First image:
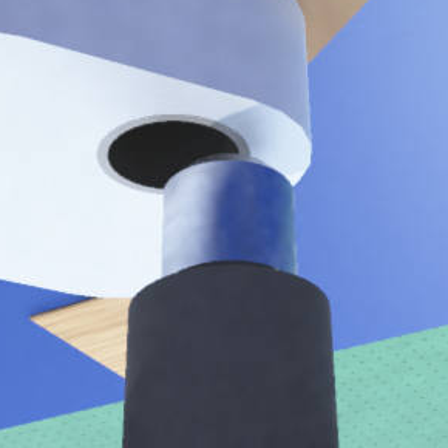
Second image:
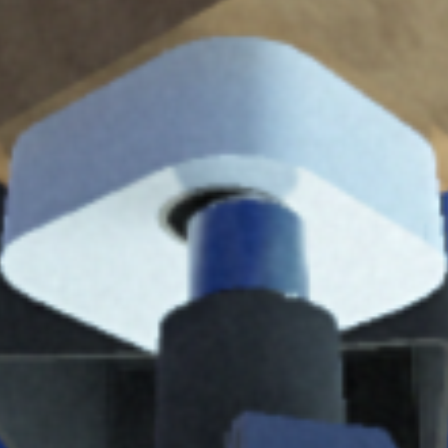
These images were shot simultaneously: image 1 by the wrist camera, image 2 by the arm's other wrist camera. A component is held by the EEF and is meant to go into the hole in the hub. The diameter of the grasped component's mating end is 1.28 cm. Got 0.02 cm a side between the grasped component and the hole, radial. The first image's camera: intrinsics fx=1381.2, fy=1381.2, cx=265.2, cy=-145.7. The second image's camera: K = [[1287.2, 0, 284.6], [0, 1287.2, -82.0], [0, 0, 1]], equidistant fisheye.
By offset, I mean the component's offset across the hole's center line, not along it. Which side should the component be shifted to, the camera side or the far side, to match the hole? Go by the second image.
The far side, 4.9 mm.
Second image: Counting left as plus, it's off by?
-2.4 mm
